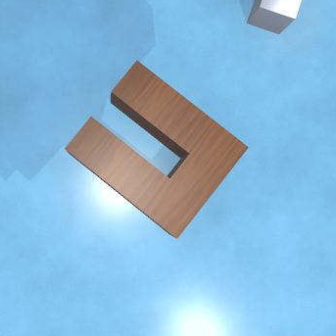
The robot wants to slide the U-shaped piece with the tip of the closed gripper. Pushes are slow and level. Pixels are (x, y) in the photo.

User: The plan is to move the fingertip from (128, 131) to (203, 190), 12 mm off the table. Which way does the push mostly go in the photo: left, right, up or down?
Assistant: right

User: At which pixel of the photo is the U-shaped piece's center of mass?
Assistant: (157, 153)

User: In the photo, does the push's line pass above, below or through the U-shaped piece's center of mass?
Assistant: Through it

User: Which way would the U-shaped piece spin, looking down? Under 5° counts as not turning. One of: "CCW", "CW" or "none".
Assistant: none
